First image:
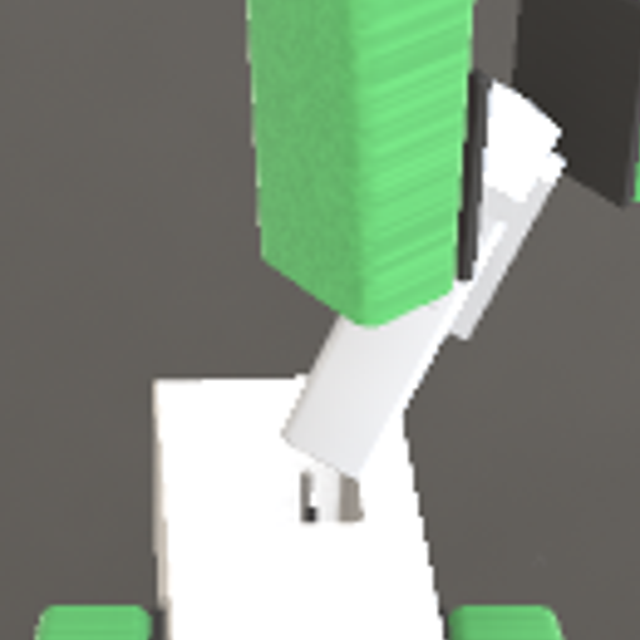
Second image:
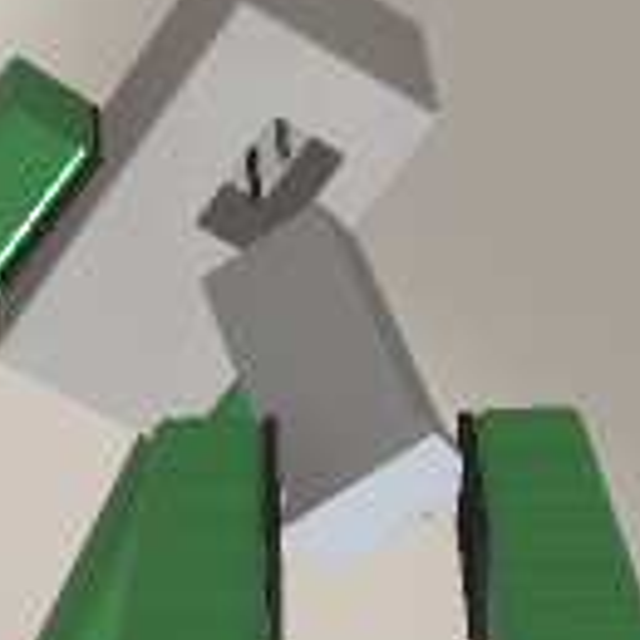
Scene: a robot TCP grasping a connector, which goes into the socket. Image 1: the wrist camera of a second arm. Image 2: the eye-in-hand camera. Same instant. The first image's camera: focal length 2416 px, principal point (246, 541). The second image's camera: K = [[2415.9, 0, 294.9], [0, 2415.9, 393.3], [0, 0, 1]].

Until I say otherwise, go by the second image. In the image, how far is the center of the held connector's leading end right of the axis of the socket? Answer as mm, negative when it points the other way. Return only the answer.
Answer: 0
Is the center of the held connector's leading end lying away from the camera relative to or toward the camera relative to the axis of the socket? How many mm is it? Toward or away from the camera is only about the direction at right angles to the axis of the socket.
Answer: away, 3 mm
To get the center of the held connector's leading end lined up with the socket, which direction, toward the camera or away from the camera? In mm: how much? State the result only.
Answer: toward, 3 mm
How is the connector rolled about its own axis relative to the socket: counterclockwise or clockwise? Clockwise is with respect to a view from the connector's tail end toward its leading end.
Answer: clockwise
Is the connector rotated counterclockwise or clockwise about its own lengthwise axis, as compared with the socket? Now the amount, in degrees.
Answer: clockwise, 23°
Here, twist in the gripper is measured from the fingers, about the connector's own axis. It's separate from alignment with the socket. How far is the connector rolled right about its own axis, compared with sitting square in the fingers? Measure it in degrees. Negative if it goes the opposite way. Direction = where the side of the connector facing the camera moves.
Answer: -30
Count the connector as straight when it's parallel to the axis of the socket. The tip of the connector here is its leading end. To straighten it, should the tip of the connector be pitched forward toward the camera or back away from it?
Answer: The tip should be pitched back away from the camera.
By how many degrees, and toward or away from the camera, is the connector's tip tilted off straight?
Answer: 15 degrees, toward the camera.
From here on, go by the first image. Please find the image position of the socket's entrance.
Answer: (309, 474)
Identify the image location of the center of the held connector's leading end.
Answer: (342, 422)
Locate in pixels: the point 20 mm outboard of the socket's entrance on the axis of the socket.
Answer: (318, 237)
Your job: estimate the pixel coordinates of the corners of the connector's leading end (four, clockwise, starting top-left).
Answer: (323, 361), (405, 406), (361, 486), (275, 439)
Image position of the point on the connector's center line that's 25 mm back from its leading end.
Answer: (494, 135)
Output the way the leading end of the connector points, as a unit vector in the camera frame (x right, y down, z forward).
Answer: [-0.36, 0.70, 0.61]
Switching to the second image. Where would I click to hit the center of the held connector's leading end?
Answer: (279, 259)
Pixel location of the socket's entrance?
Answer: (269, 190)
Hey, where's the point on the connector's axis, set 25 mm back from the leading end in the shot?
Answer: (381, 501)
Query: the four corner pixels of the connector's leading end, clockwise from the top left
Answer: (196, 278), (319, 196), (360, 241), (240, 319)
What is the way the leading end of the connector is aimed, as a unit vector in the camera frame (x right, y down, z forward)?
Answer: [-0.29, -0.72, 0.63]
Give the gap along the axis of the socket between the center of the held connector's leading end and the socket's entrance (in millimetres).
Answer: 6 mm
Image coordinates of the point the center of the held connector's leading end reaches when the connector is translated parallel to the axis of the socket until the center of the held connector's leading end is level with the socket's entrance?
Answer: (276, 220)
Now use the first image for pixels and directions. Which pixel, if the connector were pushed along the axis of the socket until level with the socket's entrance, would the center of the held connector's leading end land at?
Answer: (339, 490)
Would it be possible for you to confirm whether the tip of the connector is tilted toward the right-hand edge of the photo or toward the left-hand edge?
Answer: It is tilted toward the left-hand edge.
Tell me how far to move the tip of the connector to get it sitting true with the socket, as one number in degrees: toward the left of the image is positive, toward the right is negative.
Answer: -21°
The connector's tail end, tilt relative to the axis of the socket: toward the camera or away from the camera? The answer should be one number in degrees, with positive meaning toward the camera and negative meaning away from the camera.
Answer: 1
